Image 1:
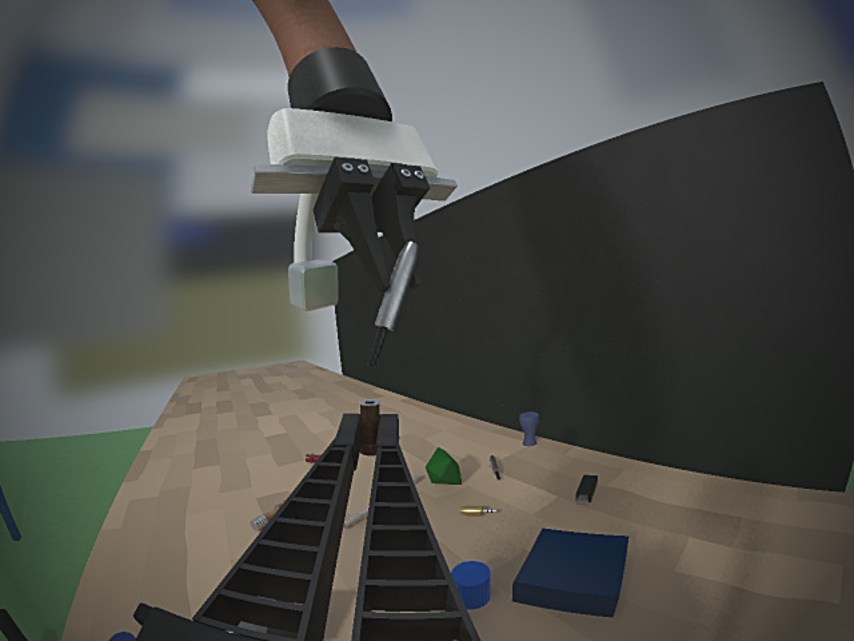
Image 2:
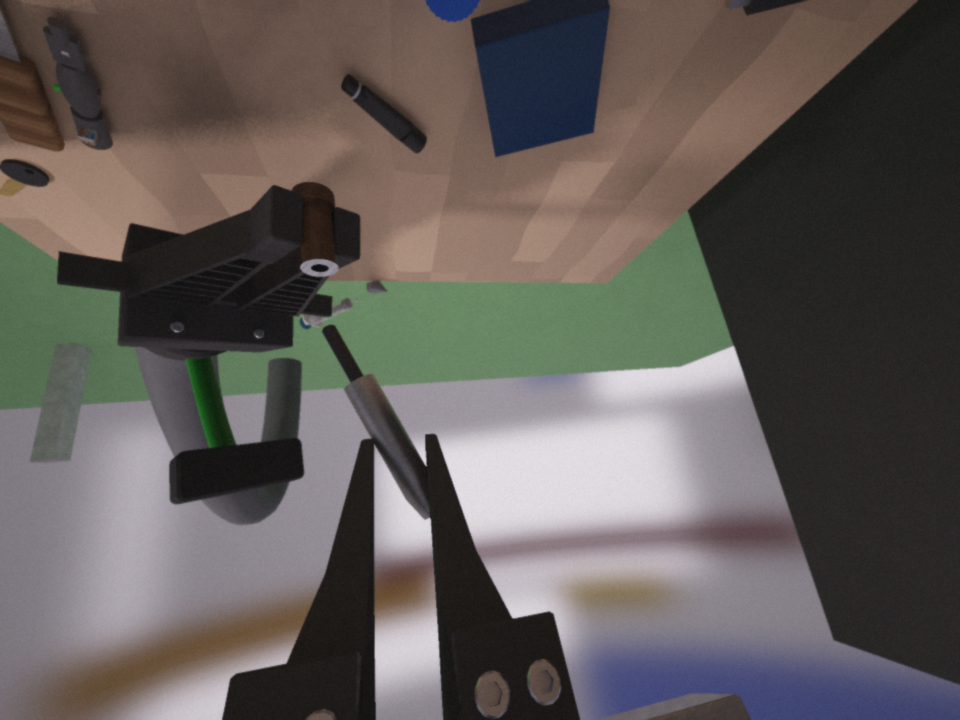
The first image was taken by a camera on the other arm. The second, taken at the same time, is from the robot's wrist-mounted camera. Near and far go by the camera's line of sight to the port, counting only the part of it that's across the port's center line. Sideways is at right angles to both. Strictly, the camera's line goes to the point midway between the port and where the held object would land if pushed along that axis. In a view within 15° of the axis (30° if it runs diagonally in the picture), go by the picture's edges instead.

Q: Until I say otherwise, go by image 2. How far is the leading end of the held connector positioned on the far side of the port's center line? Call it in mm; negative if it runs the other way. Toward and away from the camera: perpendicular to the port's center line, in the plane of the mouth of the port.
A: 2
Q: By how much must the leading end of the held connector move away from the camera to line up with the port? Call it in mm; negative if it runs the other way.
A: -2
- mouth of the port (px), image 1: [369, 402]
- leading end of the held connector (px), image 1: [371, 365]
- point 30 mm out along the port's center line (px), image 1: [367, 336]
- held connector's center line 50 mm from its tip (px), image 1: [406, 261]
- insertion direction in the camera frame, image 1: [0.01, 1.00, 0.04]
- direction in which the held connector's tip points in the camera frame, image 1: [-0.31, 0.94, -0.16]
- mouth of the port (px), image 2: [319, 268]
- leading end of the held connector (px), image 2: [327, 327]
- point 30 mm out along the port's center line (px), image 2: [329, 369]
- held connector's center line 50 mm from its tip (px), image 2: [416, 484]
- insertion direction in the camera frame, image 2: [-0.18, -0.96, 0.22]
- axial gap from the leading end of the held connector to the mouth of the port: 17 mm
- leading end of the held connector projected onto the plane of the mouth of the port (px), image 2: [322, 271]
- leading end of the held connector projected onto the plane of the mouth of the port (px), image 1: [372, 403]
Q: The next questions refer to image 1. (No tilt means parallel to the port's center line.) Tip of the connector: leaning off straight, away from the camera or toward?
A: Toward
